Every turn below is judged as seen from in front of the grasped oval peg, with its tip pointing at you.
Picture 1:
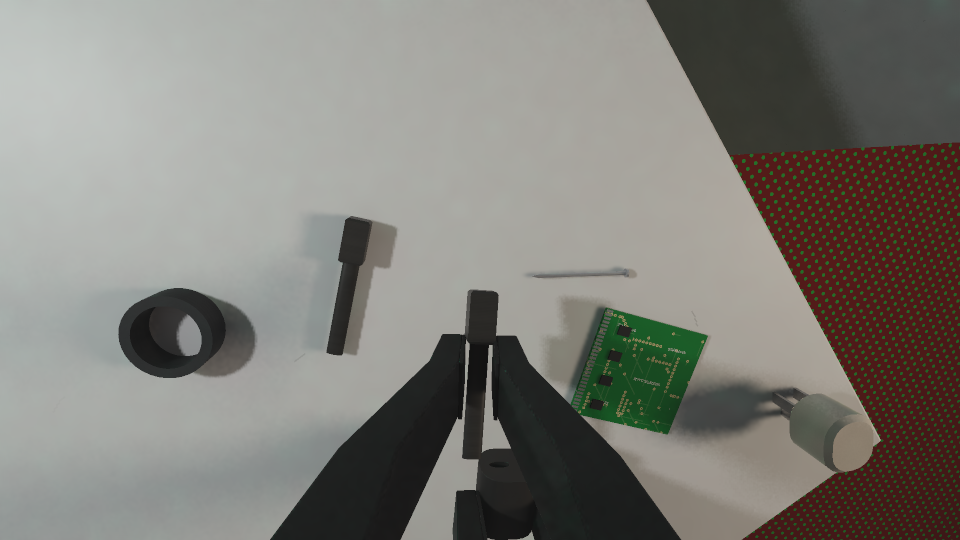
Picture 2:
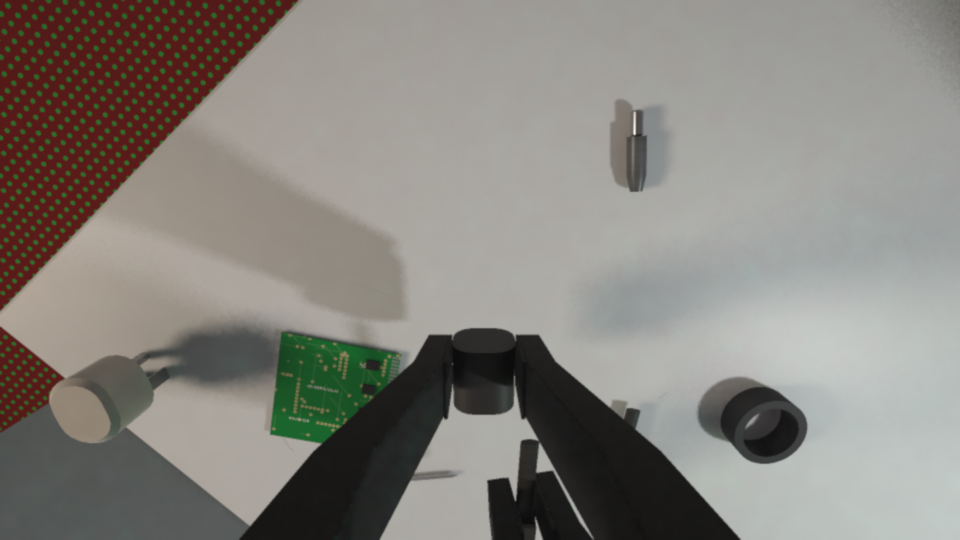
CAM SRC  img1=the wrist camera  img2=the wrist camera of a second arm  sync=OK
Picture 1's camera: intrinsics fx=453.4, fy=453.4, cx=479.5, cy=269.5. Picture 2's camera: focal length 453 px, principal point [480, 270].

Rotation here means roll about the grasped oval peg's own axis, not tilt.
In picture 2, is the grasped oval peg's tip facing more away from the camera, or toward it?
Toward

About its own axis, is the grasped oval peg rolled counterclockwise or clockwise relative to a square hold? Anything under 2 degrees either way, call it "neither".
Clockwise
